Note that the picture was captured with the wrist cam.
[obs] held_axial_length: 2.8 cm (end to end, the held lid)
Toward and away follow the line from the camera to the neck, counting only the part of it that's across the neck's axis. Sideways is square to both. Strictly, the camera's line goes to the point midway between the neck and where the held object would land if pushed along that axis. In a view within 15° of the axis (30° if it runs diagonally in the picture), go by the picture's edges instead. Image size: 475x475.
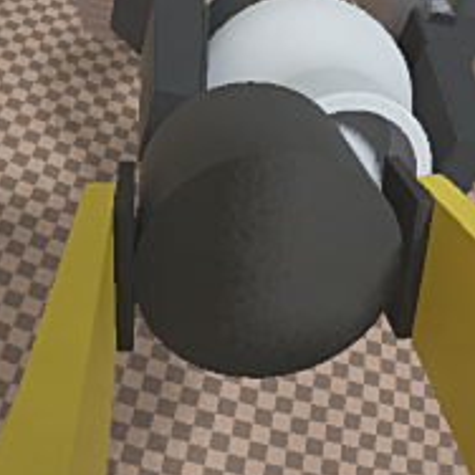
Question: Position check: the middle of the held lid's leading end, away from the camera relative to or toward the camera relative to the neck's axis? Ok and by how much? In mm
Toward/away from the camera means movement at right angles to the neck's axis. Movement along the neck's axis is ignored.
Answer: 7 mm toward

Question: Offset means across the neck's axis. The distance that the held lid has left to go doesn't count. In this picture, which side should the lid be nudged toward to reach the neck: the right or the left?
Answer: It should be nudged toward the right.

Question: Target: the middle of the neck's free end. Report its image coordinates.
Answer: [345, 181]

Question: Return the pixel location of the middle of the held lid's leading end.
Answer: [246, 182]

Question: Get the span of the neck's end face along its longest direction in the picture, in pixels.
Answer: 178

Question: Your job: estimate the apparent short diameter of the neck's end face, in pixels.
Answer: 152

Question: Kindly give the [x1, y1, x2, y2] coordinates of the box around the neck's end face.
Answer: [258, 96, 428, 257]

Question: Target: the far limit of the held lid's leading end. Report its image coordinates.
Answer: [284, 263]

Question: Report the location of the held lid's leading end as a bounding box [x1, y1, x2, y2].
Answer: [139, 81, 349, 272]

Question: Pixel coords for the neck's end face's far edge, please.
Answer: [373, 248]

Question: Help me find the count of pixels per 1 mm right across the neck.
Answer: 6.2

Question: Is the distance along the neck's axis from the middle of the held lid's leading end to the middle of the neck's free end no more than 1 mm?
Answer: yes

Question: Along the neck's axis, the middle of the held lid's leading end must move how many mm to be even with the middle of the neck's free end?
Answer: 0 mm

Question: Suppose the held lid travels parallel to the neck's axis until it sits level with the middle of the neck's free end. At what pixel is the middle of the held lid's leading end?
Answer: [245, 181]

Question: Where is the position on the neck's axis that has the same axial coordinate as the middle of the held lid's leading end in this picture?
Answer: [346, 182]
